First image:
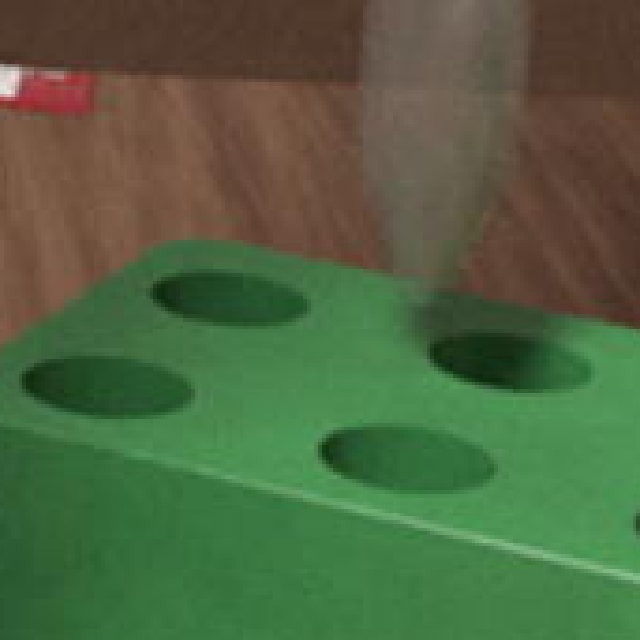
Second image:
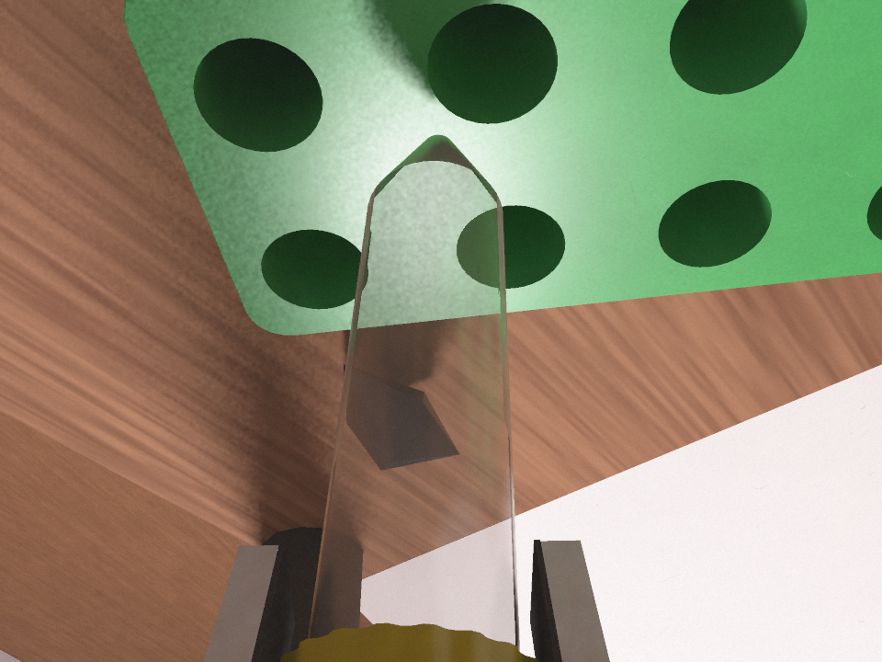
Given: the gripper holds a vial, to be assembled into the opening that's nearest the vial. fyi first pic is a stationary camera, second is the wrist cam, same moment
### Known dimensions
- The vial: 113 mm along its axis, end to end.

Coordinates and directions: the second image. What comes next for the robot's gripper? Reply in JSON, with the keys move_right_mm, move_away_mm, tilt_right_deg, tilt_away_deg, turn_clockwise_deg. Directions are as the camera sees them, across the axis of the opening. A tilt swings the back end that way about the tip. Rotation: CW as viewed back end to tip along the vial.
{"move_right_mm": 11.2, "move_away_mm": -10.4, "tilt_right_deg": 2, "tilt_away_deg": 0, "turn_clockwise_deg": 0}
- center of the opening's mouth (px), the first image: (509, 362)
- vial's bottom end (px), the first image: (422, 299)
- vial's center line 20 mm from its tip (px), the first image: (435, 165)
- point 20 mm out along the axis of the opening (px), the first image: (529, 232)
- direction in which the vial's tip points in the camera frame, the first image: [-0.04, 0.88, 0.48]
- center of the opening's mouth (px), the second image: (492, 67)
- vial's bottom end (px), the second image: (438, 147)
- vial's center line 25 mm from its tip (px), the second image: (434, 231)
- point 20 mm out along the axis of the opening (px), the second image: (498, 125)
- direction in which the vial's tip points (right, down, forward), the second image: [0.03, -0.72, 0.69]
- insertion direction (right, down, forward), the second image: [-0.02, -0.72, 0.70]
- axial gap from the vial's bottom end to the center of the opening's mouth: 0.010 m
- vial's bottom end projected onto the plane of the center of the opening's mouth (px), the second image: (437, 119)
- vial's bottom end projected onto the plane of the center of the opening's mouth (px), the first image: (414, 364)
